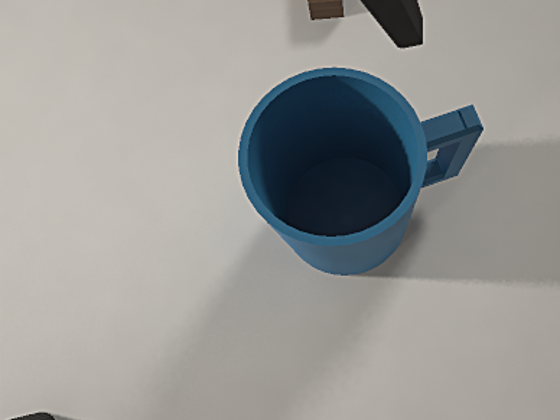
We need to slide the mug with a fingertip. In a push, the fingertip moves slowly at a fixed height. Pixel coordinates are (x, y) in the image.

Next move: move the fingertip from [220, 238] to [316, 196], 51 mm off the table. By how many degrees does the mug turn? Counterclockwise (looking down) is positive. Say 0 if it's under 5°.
0
